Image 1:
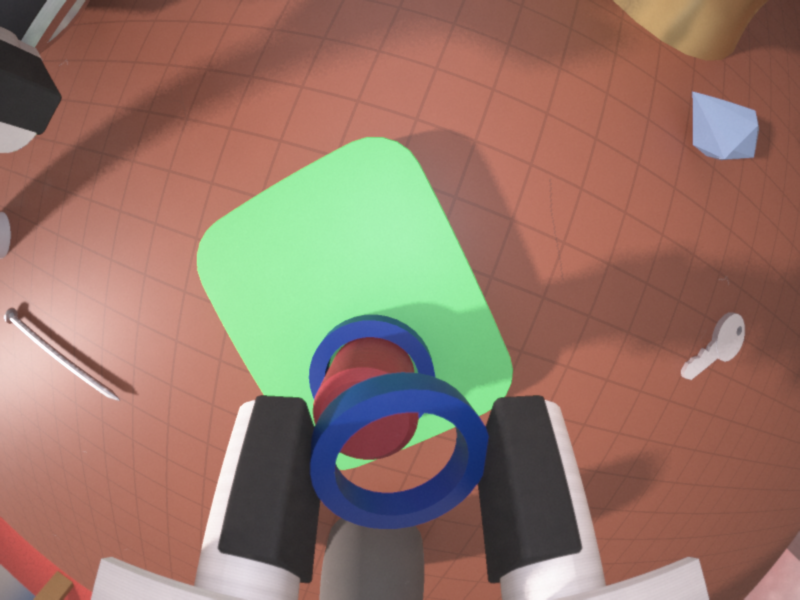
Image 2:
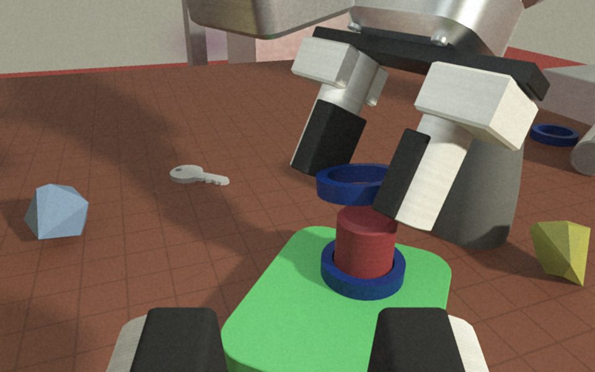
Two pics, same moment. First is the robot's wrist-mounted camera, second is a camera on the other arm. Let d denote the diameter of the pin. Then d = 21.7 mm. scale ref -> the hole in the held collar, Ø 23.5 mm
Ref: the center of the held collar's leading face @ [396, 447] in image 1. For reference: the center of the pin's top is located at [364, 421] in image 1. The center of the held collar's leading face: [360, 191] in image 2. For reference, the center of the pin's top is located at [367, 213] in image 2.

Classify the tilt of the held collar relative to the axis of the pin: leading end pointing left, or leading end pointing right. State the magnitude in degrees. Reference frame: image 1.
left, 11.5°

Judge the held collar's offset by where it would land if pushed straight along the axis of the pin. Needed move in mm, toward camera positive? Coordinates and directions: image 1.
1.8 mm

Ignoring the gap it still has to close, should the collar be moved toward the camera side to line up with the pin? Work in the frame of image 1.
Yes

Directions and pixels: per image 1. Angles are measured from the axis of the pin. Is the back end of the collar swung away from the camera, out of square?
Yes

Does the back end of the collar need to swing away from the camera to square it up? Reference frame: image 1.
No

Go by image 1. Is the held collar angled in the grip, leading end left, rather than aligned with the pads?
yes
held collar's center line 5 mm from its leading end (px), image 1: [401, 463]
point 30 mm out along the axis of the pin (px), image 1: [344, 531]
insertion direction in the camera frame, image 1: [0.00, -0.18, 0.98]
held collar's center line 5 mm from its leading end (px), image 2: [360, 178]
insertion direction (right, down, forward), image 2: [-0.01, 0.89, 0.46]
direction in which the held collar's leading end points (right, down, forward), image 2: [0.07, 0.95, 0.29]
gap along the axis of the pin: 5.4 mm
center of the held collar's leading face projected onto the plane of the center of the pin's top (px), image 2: [359, 204]
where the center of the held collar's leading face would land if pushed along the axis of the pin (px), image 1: [396, 432]

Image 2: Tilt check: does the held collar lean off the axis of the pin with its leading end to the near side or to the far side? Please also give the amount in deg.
near side, 9.7°
